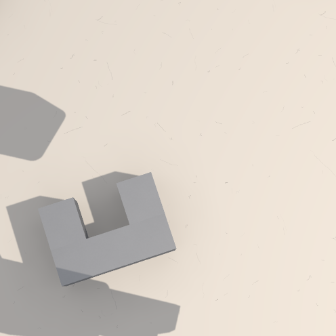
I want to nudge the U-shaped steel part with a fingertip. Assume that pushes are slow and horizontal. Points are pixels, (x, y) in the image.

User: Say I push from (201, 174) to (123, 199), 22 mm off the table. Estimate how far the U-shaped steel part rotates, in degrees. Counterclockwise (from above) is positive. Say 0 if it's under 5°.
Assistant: 22
